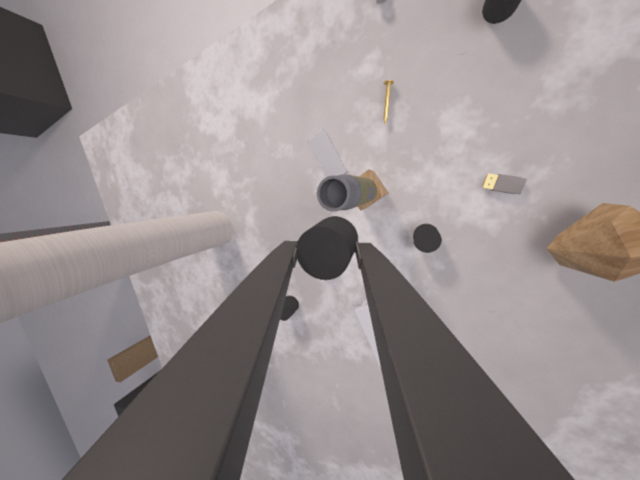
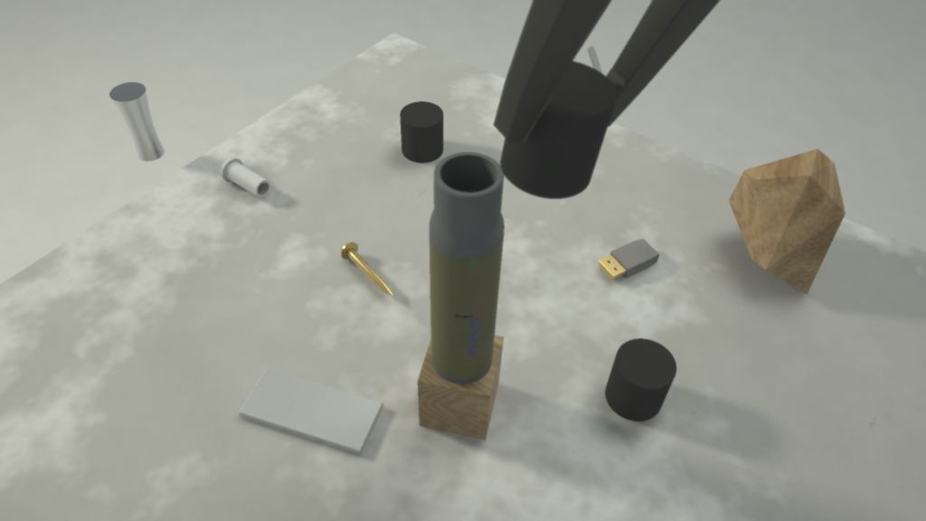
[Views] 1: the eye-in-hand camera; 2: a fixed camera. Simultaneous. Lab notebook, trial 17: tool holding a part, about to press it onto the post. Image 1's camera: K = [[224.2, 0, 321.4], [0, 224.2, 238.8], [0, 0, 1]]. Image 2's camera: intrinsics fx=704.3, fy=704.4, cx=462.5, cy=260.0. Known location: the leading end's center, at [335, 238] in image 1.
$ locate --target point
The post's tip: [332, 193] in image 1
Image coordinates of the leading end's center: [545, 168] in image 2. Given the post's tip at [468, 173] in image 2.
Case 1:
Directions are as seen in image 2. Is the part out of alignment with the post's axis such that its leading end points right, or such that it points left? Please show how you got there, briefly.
Leading end at [545, 168]
20 mm back along its center line: [559, 114]
If it were straight, that would be at [553, 114]
The difference has a component of 6.4 px right
At about 3.54 px/mm, that's 6.4 / 3.54 = 1.8 mm
Its tail end leans asin(1.8 / 20) = 5° that way, so its leading end points left
So: Left
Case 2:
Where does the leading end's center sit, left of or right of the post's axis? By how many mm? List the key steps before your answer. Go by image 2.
Leading end at [545, 168], post at [468, 173]
Gap along the axis ≈ 15.1 mm
Pushed straight on, it lands at [540, 205]
Its miss has a component of 74.1 px right
Scale that way ≈ 3.06 px/mm
Offset = 74.1 / 3.06 = 24.2 mm
So: Right, 24.2 mm
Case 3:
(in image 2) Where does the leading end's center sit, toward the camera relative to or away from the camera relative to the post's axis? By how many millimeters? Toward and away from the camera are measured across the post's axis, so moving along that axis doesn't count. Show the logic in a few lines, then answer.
Image 2: leading end at [545, 168], post at [468, 173]
Image 1: leading end at [335, 238], post at [332, 193]
Let g be the gap along the axis, d the offset away from image 2's camera, and s the offset to the right in image 2
s ≈ 24.3 mm
In image 2 it looks 2.2 mm out along the axis: 0.76 g + 0.65 d - 0.04 s = 2.2
In image 1 it looks 0.6 mm out along the axis: 0.32 g - 0.75 d - 0.58 s = 0.6
Solving: g = 15.3 mm, d = -13.0 mm
So: Toward, 13.0 mm
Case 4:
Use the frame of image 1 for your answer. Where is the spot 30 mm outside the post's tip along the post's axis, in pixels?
[315, 195]
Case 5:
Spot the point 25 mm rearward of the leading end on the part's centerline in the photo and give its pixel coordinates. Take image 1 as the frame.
[324, 251]
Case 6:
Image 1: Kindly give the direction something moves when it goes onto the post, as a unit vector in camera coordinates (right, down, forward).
[0.37, -0.22, 0.91]
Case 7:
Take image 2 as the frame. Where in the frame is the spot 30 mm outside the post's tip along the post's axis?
[471, 97]
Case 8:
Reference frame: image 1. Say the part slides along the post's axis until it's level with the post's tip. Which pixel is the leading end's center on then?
[342, 233]
